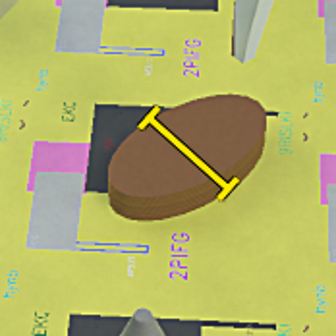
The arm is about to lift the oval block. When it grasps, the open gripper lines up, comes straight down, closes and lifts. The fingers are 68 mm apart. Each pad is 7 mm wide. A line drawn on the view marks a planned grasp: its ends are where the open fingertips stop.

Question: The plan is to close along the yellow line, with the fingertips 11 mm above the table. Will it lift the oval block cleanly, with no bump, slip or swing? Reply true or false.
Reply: true
